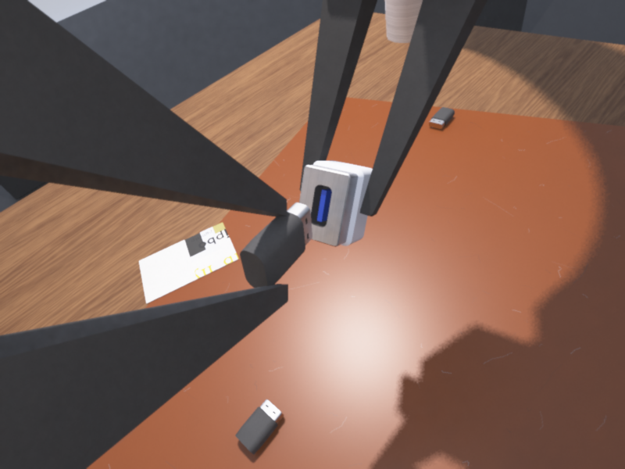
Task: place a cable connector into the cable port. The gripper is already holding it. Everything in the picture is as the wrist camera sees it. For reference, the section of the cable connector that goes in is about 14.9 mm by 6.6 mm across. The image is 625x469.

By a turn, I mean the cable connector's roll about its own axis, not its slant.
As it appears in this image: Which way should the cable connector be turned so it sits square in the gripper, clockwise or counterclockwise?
Counterclockwise
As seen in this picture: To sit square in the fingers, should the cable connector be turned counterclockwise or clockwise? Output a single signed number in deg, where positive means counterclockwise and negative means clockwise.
24
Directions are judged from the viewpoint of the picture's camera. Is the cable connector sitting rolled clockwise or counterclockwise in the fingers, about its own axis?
Clockwise
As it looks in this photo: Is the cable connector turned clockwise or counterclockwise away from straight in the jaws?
Clockwise
